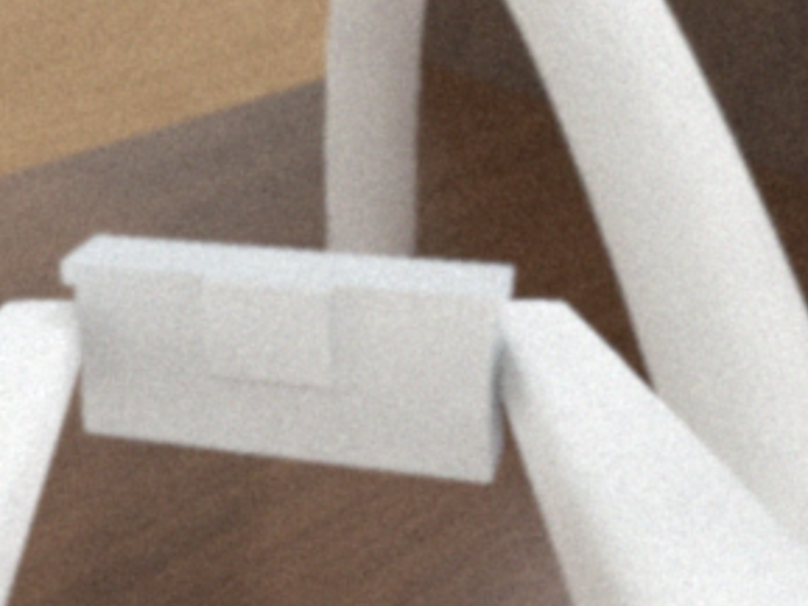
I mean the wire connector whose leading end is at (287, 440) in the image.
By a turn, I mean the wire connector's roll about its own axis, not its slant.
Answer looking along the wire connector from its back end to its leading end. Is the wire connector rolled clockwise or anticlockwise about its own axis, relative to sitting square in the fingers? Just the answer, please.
Clockwise
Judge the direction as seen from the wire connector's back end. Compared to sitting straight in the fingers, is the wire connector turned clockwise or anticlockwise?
Clockwise
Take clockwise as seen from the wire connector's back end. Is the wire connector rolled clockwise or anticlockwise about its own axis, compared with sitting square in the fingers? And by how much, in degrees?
Clockwise, 17.7 degrees
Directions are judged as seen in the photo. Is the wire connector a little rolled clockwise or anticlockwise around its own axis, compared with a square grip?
Clockwise
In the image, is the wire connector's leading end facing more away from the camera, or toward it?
Away
